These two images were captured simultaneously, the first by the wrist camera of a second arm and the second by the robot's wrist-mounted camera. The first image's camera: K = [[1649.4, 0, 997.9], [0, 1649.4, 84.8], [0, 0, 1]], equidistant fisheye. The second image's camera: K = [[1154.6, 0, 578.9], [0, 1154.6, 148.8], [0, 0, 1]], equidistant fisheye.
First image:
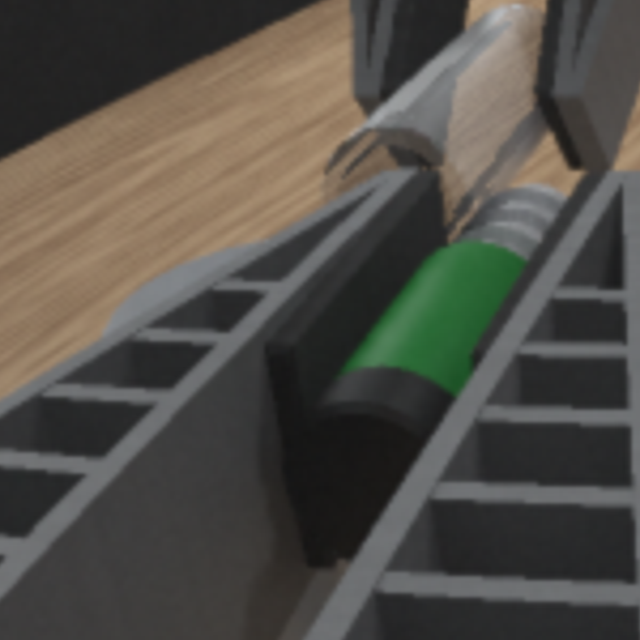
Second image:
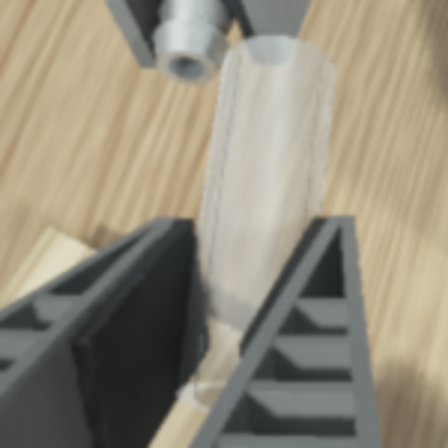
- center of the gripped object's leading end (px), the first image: (396, 204)
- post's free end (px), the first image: (538, 228)
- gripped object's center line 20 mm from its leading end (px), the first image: (456, 136)
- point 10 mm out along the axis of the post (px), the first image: (562, 190)
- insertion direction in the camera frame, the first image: [0.02, 0.28, -0.96]
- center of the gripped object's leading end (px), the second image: (280, 66)
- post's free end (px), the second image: (187, 68)
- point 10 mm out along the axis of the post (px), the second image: (175, 130)
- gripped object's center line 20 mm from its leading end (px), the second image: (262, 199)
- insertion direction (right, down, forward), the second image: [-0.02, -0.87, 0.50]
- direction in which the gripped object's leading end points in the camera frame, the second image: [-0.02, -0.87, 0.50]
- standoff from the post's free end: 1.4 mm
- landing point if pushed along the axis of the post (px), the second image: (281, 58)
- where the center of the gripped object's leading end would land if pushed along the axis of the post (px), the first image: (391, 209)
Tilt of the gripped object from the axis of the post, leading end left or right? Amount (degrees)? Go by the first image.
0.0°
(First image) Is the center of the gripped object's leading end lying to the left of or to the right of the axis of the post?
left
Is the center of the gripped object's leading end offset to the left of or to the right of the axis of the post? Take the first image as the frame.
left
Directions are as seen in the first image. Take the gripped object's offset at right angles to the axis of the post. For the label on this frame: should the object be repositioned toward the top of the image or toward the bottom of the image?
Bottom
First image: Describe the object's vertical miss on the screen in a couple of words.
Too far up
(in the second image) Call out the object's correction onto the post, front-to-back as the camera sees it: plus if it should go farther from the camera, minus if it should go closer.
+6.3 mm
